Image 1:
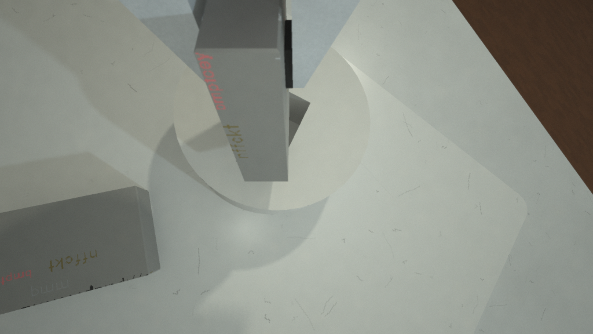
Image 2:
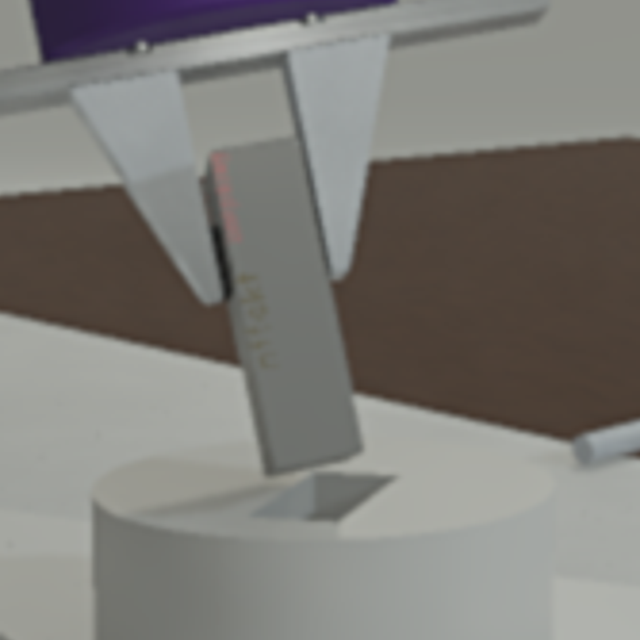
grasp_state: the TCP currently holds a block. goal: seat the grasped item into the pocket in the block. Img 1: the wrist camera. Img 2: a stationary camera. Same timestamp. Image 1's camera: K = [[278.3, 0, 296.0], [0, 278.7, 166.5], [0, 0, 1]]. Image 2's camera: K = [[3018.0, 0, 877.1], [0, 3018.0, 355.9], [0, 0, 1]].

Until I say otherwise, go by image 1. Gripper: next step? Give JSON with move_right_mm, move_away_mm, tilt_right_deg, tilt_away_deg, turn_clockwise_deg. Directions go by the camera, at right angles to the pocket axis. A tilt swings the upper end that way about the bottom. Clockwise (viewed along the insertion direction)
{"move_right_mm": 1.7, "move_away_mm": 7.2, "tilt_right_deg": 13, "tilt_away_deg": -13, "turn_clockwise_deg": 23}

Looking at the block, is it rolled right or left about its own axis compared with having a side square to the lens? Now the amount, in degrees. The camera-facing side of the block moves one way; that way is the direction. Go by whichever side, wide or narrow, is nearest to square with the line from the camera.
left, 10°
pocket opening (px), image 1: [274, 130]
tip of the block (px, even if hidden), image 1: [268, 138]
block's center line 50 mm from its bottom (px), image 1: [252, 37]
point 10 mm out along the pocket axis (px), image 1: [277, 122]
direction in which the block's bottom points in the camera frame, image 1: [0.00, 0.46, 0.89]
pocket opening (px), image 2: [326, 495]
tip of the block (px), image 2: [313, 466]
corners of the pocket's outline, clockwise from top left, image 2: [246, 517], [314, 470], [400, 475], [338, 522]
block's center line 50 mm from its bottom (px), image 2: [262, 220]
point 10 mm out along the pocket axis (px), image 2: [325, 447]
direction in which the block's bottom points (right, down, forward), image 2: [0.21, 0.98, -0.02]
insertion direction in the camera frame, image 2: [-0.03, 0.98, 0.18]
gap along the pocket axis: 0.77 cm
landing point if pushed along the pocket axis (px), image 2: [313, 503]
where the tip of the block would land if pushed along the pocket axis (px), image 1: [267, 143]

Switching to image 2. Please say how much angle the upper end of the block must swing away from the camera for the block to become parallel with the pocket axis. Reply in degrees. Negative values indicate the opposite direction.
-14

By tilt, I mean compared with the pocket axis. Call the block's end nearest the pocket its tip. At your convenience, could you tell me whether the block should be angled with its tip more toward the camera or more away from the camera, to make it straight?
Away
